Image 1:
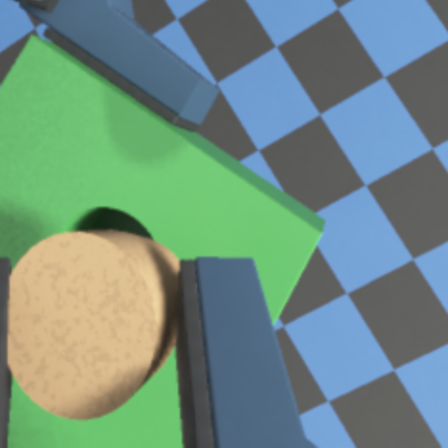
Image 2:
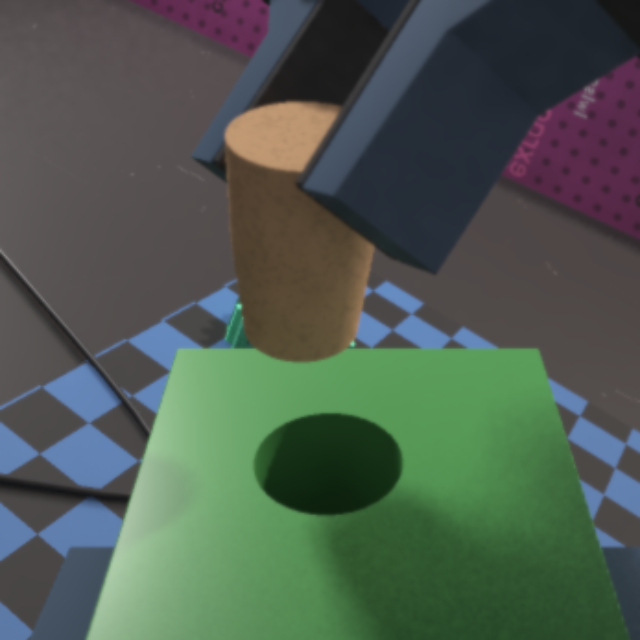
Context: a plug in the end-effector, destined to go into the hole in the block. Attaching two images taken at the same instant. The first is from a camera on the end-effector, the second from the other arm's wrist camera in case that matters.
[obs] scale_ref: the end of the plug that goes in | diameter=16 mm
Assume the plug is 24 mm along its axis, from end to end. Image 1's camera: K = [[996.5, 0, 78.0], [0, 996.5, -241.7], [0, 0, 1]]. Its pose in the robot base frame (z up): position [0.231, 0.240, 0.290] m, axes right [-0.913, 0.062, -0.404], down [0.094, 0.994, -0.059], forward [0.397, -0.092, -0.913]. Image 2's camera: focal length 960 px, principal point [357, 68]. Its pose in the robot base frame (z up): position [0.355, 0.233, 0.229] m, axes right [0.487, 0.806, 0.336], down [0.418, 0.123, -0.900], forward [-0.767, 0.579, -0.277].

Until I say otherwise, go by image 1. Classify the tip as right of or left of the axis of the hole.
right
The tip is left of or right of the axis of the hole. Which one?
right
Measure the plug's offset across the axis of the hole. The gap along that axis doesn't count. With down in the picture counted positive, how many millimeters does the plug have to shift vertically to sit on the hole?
-1.0 mm
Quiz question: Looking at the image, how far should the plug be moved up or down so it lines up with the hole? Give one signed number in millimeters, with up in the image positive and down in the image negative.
+1.0 mm
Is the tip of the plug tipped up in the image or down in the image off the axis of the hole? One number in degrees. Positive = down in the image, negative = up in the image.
0
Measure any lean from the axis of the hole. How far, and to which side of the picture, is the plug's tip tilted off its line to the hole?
5° to the right
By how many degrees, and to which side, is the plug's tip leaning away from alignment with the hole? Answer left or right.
5 degrees, right
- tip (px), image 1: [139, 295]
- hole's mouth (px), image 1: [103, 273]
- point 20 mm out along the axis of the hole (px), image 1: [67, 291]
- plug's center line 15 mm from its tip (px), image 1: [103, 311]
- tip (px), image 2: [301, 325]
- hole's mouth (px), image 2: [328, 460]
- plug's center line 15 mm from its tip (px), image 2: [303, 211]
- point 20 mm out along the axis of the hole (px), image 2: [326, 302]
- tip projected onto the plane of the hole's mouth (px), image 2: [303, 421]
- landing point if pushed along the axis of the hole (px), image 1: [157, 282]
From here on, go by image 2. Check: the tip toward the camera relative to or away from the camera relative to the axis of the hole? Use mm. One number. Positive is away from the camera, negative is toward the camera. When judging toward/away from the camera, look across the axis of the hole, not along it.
6.9
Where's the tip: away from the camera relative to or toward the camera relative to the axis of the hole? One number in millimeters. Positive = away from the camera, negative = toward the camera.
6.9
